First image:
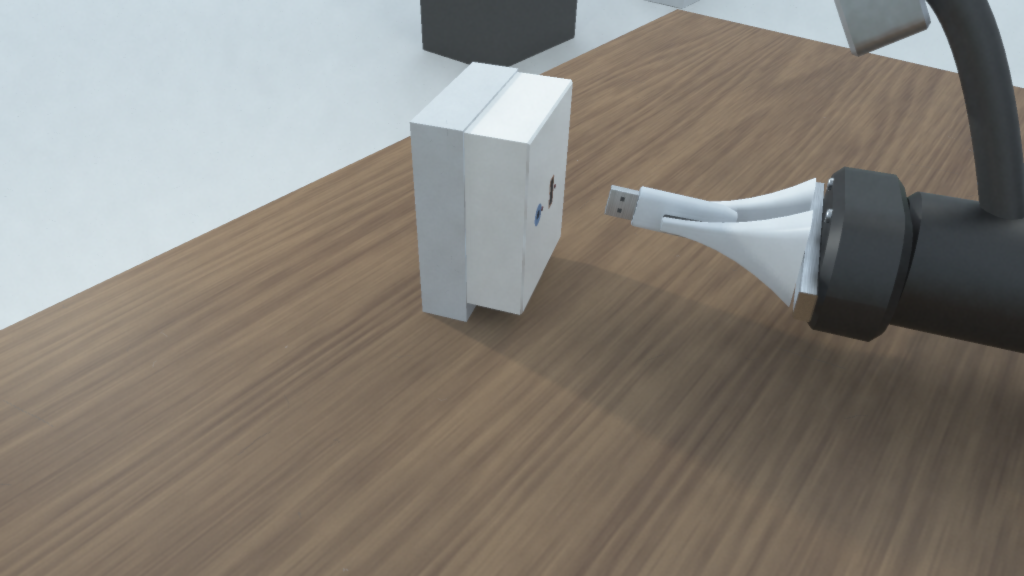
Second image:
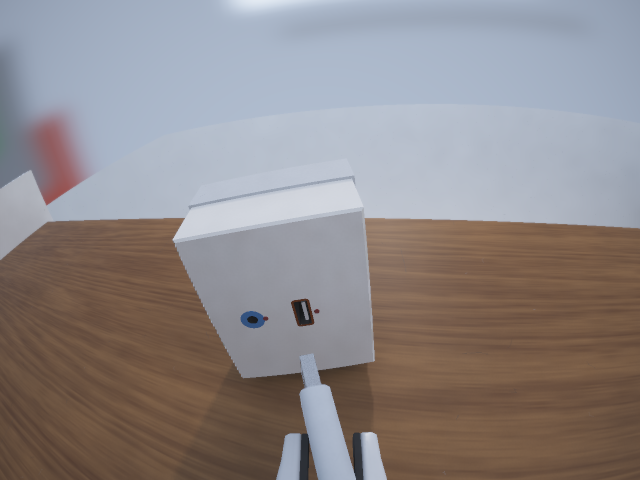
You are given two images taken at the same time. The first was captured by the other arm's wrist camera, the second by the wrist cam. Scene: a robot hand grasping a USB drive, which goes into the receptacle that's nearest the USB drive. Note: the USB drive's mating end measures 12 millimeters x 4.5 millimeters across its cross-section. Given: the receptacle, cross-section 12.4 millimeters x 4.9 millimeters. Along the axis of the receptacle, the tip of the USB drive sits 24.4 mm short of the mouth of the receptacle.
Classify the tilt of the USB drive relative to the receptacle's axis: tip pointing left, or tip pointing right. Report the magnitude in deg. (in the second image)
left, 9°

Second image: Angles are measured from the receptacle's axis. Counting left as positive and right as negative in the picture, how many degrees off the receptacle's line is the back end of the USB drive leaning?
-9°

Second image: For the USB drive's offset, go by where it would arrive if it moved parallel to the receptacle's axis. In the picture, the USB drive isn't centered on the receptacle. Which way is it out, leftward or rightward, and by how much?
Rightward, 0.7 mm

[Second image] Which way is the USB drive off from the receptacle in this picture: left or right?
right

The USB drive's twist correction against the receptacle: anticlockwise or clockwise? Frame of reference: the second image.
The twist correction is anticlockwise.

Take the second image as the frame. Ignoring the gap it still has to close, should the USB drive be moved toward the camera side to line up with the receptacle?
No

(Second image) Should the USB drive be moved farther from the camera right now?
Yes

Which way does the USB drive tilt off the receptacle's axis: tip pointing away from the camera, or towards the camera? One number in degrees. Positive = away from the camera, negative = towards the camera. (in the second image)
-6

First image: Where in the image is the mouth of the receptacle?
(551,191)

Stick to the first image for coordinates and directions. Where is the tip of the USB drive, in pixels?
(607,199)

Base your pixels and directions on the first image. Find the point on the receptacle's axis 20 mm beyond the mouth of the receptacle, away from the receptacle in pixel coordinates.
(597,200)

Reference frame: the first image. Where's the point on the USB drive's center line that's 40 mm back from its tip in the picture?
(702,220)

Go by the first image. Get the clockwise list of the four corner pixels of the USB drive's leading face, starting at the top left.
(611,184), (611,188), (604,214), (604,210)

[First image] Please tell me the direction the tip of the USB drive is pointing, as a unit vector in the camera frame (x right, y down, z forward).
[-0.97, -0.23, 0.05]

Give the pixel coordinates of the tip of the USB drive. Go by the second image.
(307,363)

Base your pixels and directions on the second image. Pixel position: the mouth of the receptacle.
(303,313)

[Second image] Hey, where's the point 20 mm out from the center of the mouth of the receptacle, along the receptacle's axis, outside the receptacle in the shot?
(304,354)

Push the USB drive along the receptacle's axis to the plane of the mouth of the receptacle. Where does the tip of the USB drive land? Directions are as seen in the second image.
(304,311)

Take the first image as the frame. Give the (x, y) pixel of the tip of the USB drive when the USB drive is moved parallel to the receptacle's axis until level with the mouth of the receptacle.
(551,189)
